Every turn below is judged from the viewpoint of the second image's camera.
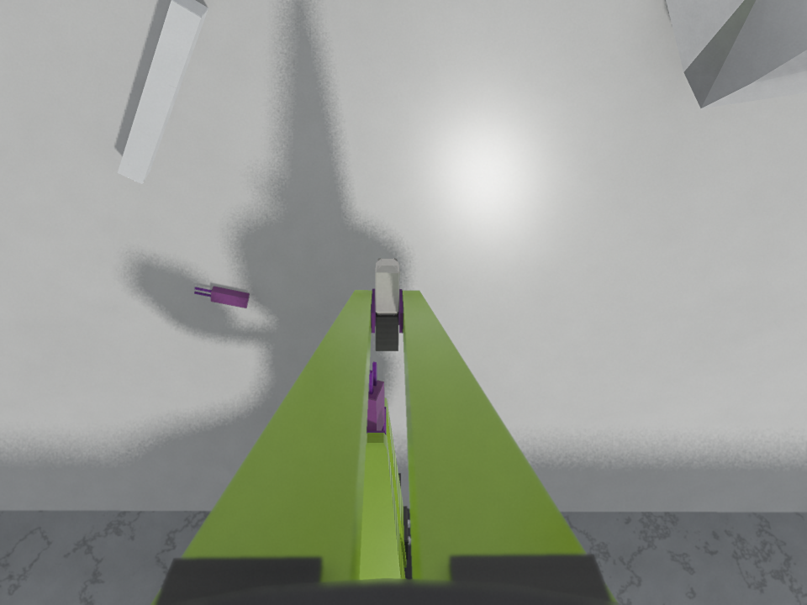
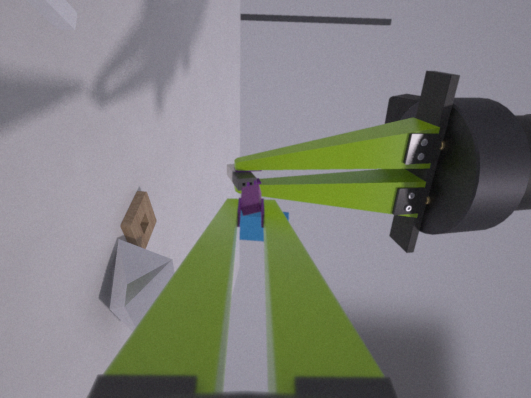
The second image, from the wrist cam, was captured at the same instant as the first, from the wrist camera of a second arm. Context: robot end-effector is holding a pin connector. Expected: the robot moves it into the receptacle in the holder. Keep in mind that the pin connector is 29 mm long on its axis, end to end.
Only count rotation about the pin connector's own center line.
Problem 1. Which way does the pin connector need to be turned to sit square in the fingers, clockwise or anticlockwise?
clockwise
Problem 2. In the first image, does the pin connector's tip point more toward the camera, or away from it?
toward
